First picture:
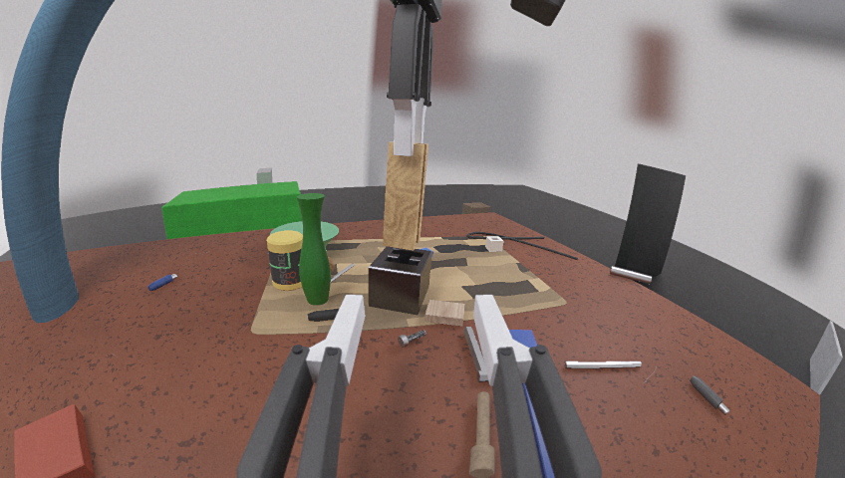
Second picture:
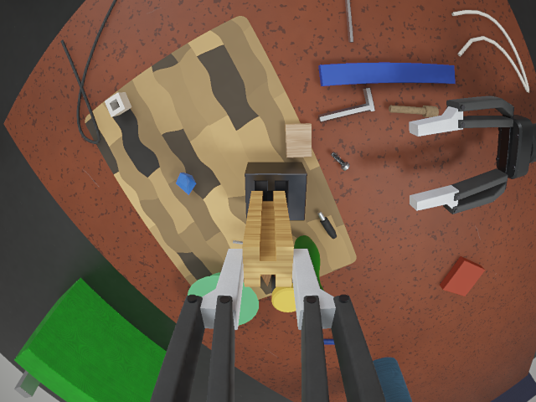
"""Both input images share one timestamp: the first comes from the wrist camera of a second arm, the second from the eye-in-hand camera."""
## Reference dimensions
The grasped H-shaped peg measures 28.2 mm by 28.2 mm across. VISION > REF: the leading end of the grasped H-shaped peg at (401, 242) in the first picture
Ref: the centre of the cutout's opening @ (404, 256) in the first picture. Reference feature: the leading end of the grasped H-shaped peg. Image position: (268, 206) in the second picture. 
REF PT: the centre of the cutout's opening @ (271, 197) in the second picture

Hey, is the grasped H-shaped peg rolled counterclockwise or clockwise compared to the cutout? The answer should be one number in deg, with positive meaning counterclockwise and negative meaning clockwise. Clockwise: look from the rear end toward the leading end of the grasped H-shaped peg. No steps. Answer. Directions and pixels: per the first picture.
0
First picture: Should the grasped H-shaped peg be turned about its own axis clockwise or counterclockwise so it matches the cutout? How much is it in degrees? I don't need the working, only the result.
0°
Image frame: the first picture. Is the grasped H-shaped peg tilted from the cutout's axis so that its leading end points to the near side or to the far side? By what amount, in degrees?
0°
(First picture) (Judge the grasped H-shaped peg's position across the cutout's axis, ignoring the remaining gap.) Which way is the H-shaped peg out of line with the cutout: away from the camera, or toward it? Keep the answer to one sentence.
It is out of line away from the camera.
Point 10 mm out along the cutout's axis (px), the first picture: (405, 246)
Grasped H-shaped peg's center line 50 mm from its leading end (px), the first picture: (405, 189)
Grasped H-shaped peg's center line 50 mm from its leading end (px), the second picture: (268, 234)
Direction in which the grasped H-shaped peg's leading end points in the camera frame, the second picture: [0.00, -0.37, 0.93]
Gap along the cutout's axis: 12.3 mm
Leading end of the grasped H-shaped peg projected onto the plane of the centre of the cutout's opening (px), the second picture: (268, 200)
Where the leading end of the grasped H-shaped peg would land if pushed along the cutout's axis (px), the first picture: (401, 254)
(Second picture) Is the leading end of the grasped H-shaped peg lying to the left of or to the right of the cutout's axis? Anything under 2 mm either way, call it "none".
Left
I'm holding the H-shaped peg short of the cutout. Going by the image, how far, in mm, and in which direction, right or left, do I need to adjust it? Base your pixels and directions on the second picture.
2.9 mm, right
